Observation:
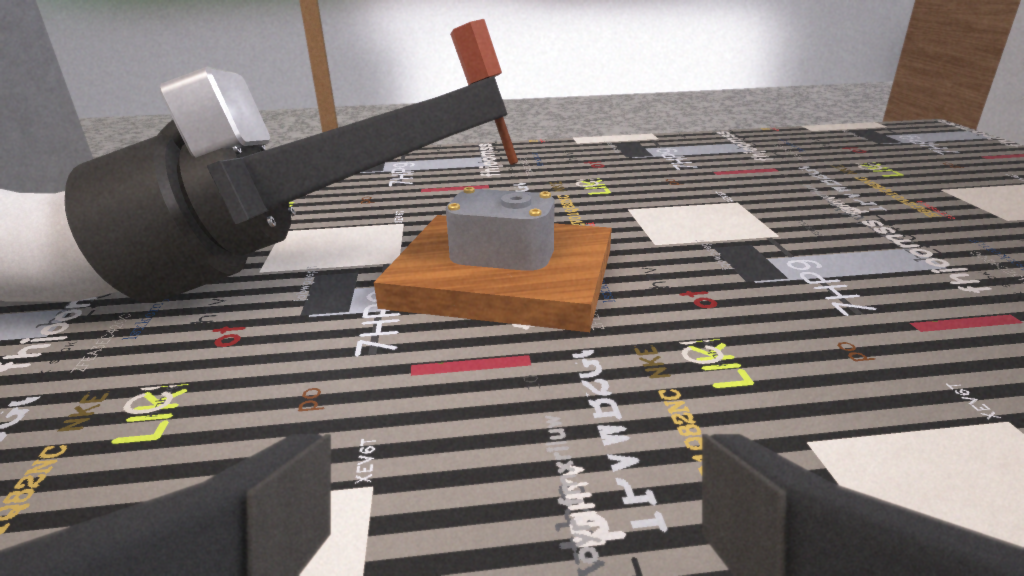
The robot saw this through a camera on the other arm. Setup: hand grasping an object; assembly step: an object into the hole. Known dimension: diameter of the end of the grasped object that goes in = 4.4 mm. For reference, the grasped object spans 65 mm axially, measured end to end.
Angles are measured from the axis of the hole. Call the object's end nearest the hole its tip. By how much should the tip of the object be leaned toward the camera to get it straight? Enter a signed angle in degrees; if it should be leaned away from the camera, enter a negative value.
-12°
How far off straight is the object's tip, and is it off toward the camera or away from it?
12°, toward the camera
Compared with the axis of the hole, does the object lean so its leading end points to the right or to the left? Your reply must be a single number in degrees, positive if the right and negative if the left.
18
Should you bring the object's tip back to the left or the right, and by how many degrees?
The left, 18°
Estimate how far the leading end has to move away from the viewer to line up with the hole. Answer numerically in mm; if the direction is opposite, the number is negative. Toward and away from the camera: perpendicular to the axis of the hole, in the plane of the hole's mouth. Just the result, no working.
0.1
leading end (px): (514, 163)
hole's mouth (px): (516, 197)
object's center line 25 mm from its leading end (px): (496, 112)
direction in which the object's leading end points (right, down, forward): [0.33, 0.90, 0.28]
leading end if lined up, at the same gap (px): (515, 163)
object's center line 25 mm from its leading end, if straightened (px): (513, 110)
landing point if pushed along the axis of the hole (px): (515, 197)
